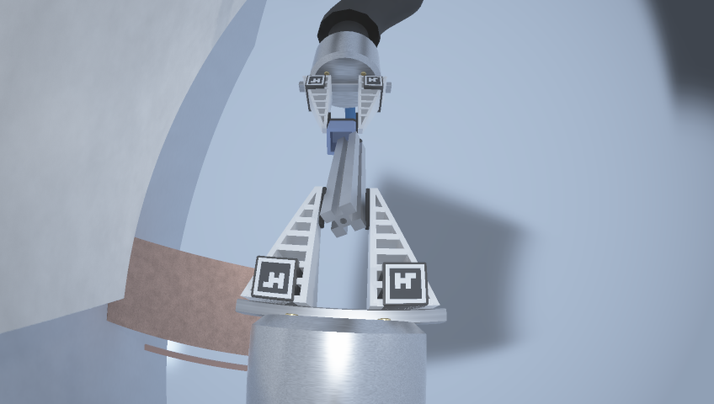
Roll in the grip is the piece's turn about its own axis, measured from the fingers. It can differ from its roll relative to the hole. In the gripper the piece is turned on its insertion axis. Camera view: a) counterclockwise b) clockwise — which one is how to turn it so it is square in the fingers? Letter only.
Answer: b
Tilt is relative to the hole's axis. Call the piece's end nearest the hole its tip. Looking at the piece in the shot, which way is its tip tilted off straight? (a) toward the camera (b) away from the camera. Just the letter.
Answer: a
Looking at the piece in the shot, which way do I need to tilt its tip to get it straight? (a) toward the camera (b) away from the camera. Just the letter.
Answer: b
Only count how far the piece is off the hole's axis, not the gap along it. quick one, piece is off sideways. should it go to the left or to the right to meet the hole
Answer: to the left
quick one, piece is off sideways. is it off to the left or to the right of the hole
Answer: to the right
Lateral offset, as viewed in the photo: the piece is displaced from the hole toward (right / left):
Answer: Right
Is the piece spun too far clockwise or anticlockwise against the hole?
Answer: anticlockwise
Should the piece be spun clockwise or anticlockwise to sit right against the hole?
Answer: clockwise
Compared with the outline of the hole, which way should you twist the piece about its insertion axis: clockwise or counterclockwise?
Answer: Twist it clockwise.
